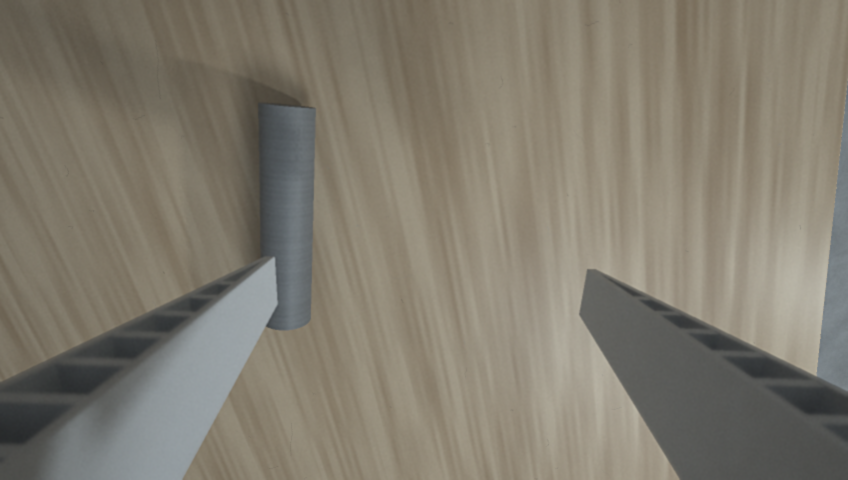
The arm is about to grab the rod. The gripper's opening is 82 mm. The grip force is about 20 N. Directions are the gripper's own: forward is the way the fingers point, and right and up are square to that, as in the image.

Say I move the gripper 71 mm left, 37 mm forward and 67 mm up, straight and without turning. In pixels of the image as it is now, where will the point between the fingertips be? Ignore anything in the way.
(200, 17)

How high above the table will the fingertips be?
23 mm

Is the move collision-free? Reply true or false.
true

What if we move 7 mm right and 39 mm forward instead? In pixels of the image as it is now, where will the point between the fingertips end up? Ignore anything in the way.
(446, 241)

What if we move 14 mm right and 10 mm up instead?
(488, 251)

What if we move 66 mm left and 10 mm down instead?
(184, 312)

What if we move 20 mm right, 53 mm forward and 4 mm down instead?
(476, 241)

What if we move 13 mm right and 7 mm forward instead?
(476, 278)

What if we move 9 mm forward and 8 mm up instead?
(431, 245)

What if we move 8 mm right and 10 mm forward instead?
(458, 273)

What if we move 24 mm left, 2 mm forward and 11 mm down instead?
(341, 316)
